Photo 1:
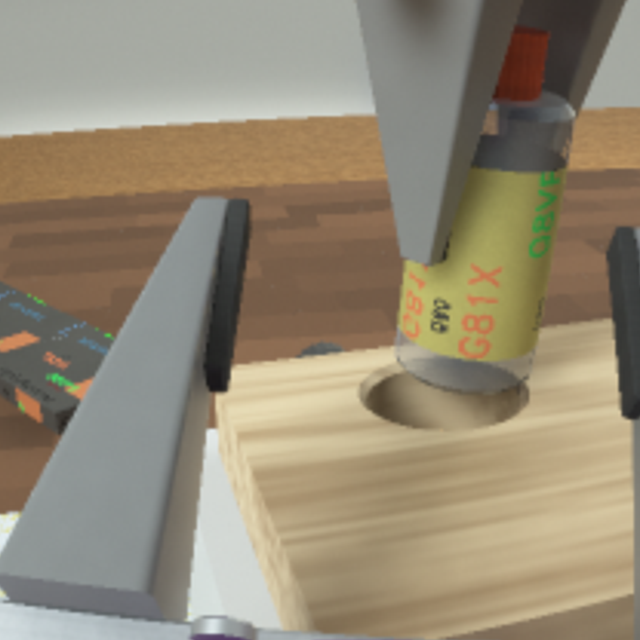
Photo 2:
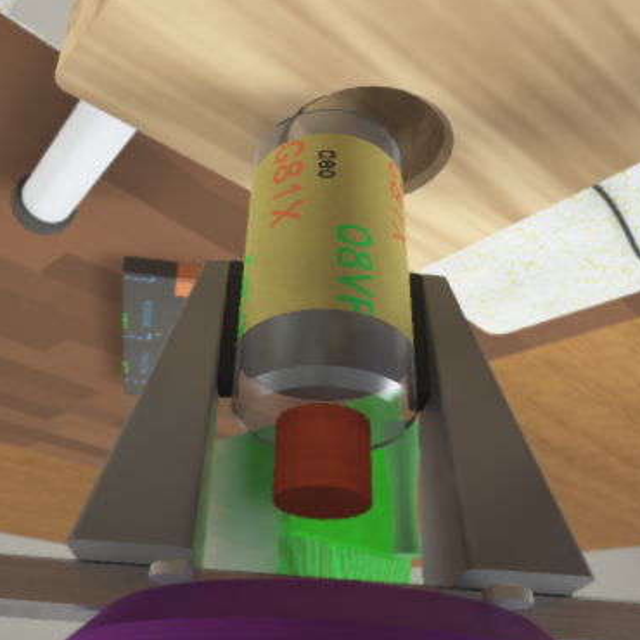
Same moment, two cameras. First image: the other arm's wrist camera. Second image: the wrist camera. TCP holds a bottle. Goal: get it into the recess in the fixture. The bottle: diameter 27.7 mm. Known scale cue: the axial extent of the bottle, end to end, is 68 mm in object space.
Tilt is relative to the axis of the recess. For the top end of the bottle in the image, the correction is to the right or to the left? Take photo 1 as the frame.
left

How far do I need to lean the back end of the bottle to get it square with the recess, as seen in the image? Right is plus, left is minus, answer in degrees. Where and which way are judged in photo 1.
-6°

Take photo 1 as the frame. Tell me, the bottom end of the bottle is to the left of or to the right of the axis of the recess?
right

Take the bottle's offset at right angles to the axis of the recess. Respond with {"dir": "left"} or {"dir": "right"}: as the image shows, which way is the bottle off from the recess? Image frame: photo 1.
{"dir": "right"}

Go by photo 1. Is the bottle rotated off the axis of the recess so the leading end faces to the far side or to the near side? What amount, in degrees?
2° to the far side

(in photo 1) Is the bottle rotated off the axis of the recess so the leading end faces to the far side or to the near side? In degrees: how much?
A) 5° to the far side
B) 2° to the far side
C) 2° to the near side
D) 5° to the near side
B

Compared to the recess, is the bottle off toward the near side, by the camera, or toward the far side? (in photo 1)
Toward the far side, 6 mm.
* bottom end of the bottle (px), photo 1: (462, 367)
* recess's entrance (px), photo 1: (444, 391)
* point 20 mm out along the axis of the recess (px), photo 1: (446, 295)
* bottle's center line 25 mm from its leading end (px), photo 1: (480, 250)
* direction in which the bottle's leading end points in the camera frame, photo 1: [-0.09, 0.92, 0.37]
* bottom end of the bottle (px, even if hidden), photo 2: (326, 160)
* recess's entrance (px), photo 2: (364, 151)
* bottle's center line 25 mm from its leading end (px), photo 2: (325, 261)
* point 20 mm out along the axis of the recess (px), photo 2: (367, 236)
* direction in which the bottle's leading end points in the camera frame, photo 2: [0.06, -0.82, 0.57]
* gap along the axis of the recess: 2 mm
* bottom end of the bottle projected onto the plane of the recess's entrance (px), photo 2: (326, 150)
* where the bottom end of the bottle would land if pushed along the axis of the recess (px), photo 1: (461, 378)

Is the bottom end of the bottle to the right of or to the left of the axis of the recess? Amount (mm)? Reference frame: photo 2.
7 mm left

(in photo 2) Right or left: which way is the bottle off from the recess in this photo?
It's off to the left.
